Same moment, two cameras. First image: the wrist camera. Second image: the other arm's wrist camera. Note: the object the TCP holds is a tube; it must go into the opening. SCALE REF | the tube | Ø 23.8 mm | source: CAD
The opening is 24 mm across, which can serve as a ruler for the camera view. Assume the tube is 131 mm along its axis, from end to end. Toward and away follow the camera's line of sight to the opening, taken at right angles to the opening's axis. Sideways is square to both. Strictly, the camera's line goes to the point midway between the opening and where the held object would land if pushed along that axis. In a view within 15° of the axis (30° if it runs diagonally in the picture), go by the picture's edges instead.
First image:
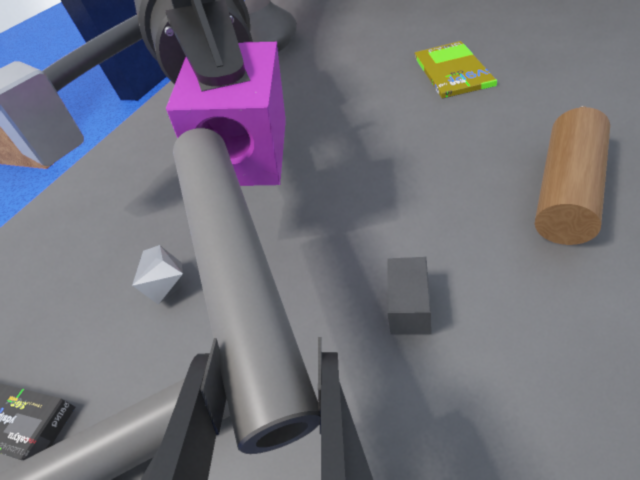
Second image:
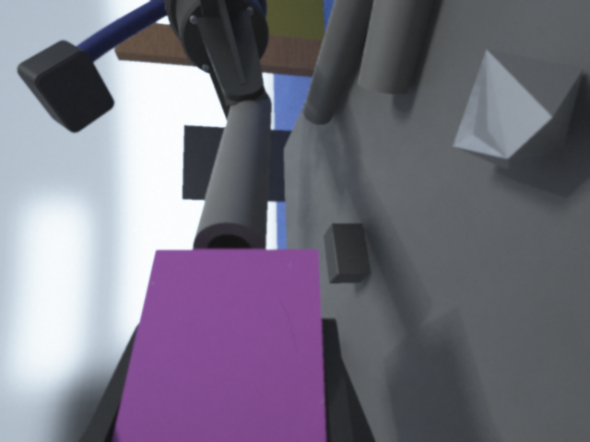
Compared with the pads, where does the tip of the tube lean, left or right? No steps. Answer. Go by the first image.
left
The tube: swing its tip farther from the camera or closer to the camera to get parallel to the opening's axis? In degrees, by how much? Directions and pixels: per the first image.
closer, 11°
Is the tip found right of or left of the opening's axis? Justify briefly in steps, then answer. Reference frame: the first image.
Tip at (200, 150), opening at (224, 141)
Gap along the axis ≈ 4.3 mm
Pushed straight in, it lands at (201, 144)
Its miss has a component of 20.9 px left
Scale that way ≈ 2.24 px/mm
Offset = 20.9 / 2.24 = 9.3 mm
Answer: left
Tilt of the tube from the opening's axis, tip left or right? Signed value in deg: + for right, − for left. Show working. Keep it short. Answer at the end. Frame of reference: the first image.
Tip at (200, 150)
50 mm back along its center line: (221, 225)
If it were straight, that would be at (176, 235)
The difference has a component of 41.0 px right
At about 2.69 px/mm, that's 41.0 / 2.69 = 15.2 mm
Its back end leans asin(15.2 / 50) = 18° that way, so its tip points left
Answer: -18
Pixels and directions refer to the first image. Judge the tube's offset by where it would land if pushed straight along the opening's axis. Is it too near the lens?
No
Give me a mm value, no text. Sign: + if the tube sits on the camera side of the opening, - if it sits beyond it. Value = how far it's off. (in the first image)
-5.9
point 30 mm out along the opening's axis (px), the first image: (213, 187)
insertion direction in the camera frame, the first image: [0.00, -0.79, 0.61]
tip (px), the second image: (229, 251)
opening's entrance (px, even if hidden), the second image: (228, 277)
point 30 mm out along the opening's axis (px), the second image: (236, 204)
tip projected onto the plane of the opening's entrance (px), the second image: (228, 263)
